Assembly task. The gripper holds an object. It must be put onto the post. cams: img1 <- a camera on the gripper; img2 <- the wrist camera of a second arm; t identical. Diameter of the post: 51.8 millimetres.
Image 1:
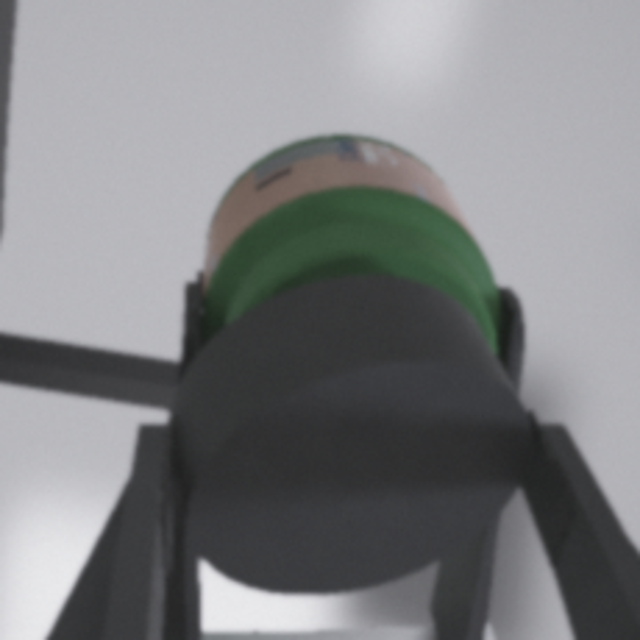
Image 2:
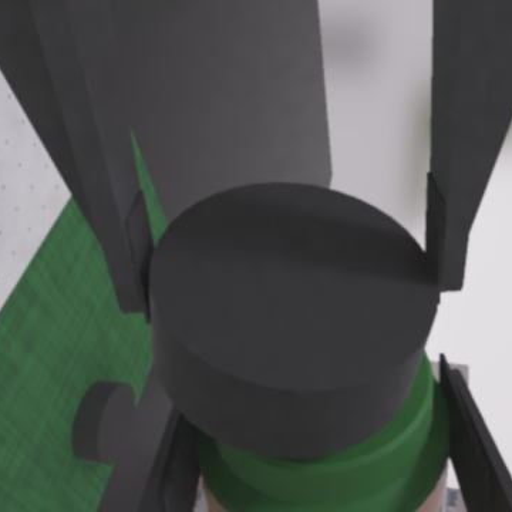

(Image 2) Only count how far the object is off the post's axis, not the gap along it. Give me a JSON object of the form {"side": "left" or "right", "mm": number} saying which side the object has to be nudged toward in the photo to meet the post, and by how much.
{"side": "right", "mm": 6.5}
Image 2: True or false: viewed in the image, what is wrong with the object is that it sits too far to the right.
False
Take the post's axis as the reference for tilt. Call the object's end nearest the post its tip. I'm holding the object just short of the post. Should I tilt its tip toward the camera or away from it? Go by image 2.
Toward the camera.
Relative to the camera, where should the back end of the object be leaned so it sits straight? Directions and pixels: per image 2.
Away from the camera
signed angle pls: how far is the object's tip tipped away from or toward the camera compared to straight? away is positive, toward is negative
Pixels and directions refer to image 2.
+8°
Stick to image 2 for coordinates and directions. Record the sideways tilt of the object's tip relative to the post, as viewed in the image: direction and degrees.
Left, 10°
